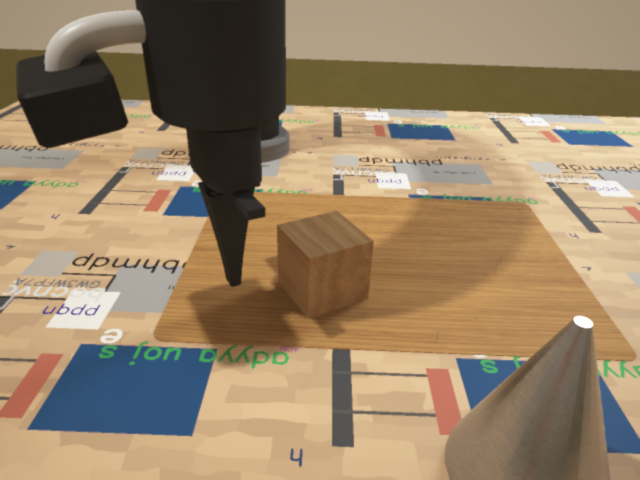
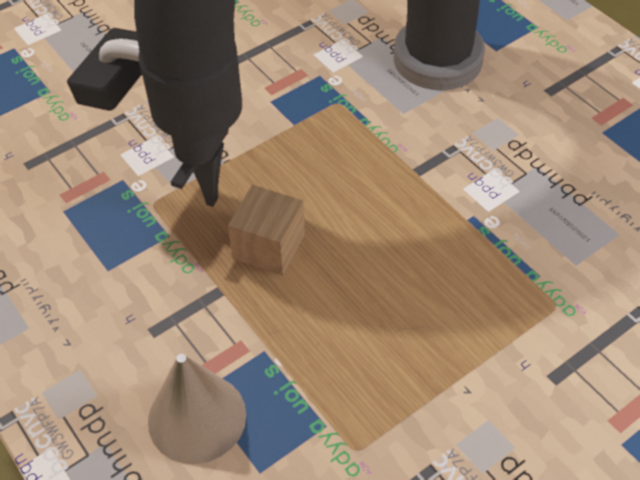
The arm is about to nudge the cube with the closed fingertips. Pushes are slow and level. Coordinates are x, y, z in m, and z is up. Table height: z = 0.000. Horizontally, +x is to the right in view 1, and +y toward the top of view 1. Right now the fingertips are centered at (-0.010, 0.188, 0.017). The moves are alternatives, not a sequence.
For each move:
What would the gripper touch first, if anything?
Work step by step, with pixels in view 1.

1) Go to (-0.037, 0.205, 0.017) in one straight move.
Path of the gripper's tip: (233, 282) to (197, 266)
Height above the table: 0.017 m to 0.017 m
Nothing is in the way.
Answer: Nothing

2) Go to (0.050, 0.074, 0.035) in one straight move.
Path of the gripper's tip: (233, 282) to (326, 402)
Height above the table: 0.017 m to 0.035 m
Nothing is in the way.
Answer: Nothing
